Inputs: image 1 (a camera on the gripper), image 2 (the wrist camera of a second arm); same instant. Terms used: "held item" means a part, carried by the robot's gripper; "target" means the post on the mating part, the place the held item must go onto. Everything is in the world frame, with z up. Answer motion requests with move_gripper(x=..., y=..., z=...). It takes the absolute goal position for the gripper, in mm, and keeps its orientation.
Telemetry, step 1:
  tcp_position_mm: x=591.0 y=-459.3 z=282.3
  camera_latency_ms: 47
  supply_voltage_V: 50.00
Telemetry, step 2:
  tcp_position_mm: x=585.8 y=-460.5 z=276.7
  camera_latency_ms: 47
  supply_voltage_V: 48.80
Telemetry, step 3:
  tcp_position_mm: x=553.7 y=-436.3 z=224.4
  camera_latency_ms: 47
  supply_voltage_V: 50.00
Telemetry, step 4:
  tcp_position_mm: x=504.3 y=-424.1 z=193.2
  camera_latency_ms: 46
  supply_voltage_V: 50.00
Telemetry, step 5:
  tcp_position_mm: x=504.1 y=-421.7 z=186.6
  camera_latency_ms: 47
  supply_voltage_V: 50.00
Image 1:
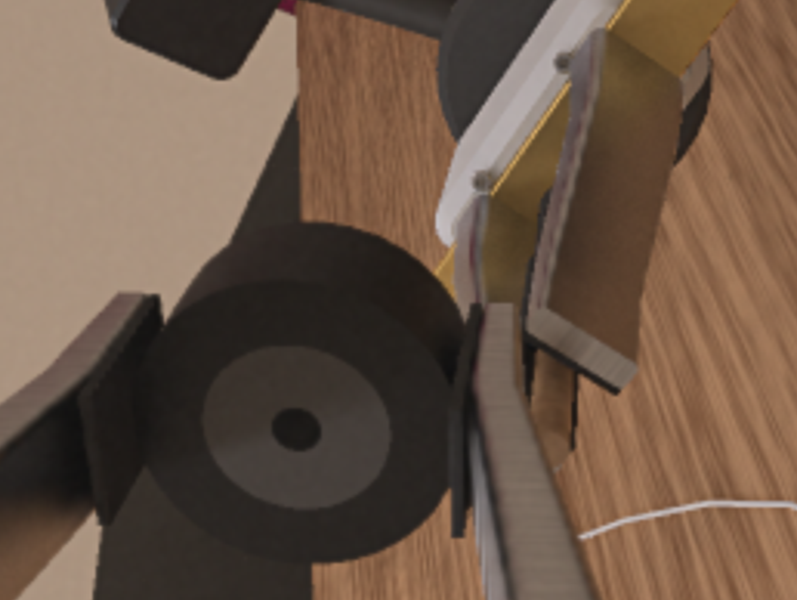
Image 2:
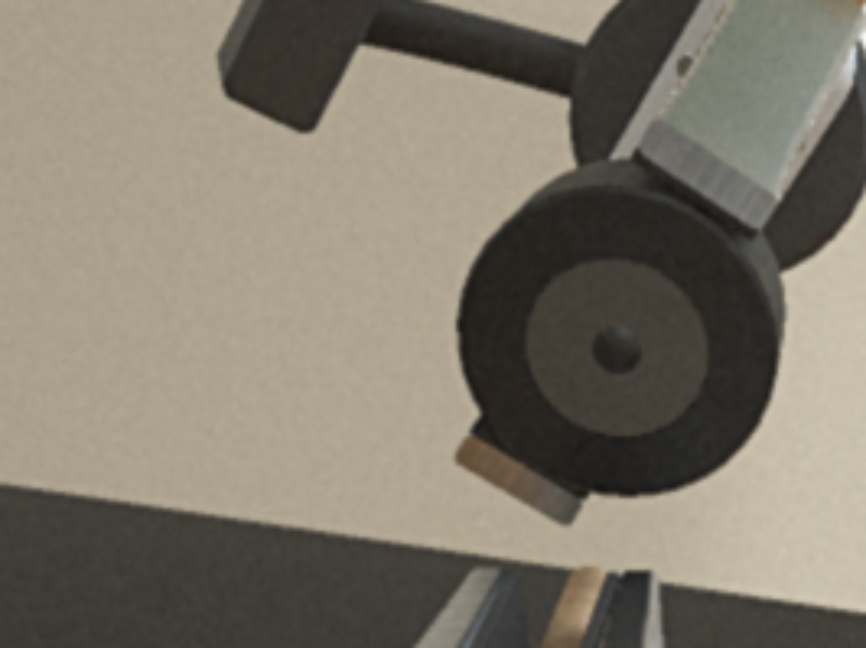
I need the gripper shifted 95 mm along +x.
move_gripper(x=599.1, y=-421.7, z=186.6)

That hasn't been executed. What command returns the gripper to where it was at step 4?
move_gripper(x=504.3, y=-424.1, z=193.2)
